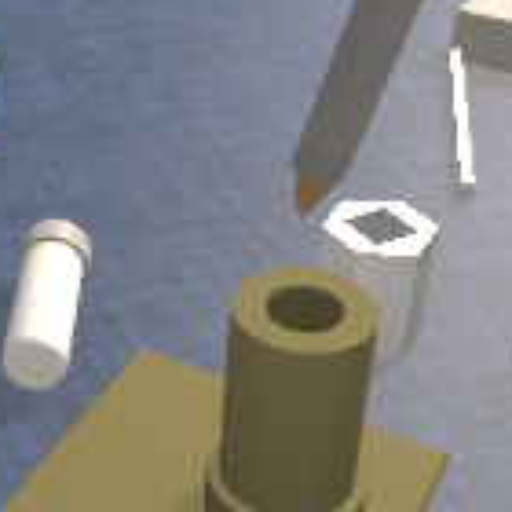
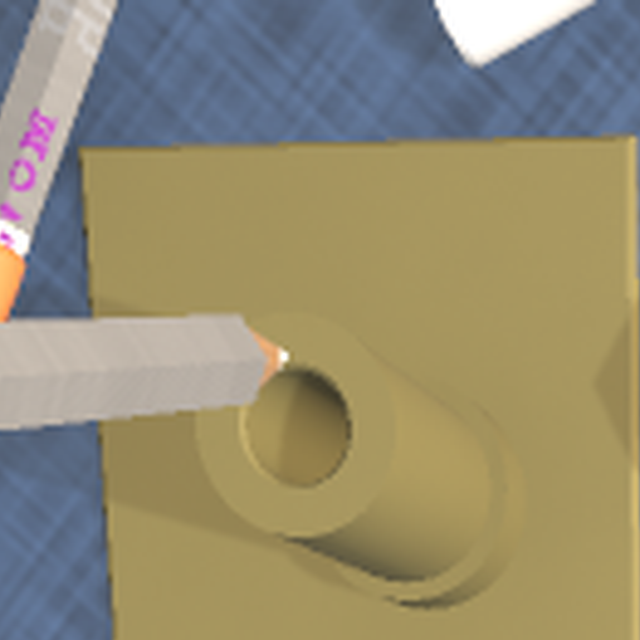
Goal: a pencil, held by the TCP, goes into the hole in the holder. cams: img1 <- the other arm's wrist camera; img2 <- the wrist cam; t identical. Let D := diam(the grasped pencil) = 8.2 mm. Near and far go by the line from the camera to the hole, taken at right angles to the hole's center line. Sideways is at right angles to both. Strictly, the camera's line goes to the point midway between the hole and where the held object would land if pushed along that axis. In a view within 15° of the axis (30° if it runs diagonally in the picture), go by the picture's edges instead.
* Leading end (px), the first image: [297, 221]
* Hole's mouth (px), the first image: [304, 308]
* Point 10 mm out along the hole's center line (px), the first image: [310, 250]
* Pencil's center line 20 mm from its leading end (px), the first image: [340, 116]
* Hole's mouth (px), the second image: [294, 426]
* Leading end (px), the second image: [283, 356]
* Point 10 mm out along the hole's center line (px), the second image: [252, 402]
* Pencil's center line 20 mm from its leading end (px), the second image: [171, 363]
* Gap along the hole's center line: 11.4 mm
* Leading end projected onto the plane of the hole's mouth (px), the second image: [330, 386]
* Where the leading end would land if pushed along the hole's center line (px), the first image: [290, 287]

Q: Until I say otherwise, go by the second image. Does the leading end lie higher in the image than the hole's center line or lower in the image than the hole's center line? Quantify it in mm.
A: 5.1 mm higher

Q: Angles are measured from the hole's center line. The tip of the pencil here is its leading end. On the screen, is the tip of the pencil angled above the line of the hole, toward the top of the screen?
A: Yes

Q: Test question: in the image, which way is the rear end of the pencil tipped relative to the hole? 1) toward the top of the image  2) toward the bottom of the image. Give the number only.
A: 2

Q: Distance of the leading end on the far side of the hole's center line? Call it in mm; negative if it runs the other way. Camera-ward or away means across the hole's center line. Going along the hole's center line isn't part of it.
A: -1.6
